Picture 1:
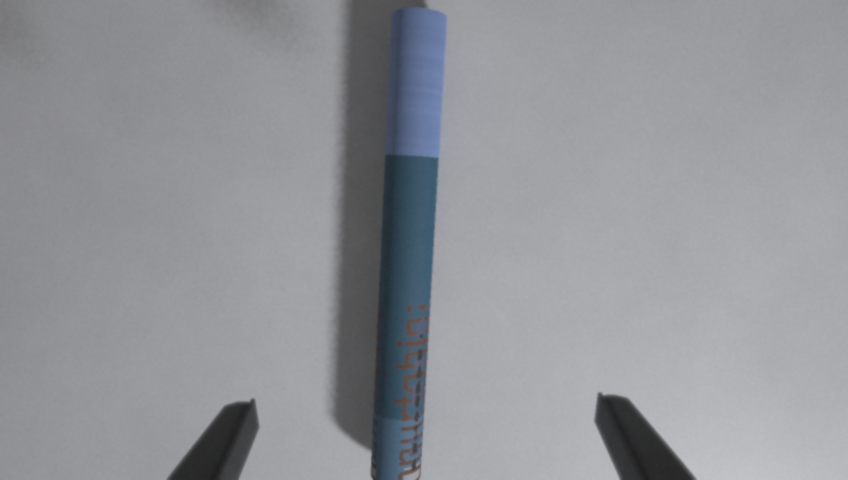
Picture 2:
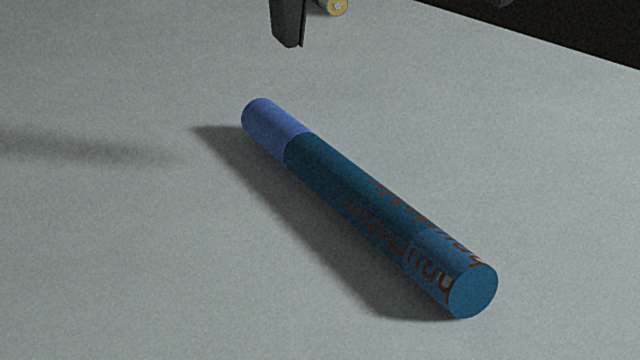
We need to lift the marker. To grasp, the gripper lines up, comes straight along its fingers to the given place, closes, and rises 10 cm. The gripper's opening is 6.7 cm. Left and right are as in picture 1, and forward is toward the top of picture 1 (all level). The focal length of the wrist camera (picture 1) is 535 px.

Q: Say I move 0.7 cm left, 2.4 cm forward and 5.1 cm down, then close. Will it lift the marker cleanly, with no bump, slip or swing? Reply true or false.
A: false

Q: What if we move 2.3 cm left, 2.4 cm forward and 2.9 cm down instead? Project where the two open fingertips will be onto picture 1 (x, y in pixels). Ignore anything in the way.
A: (195, 269) and (467, 264)

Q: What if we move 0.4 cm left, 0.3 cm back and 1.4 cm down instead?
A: (259, 397) and (557, 392)
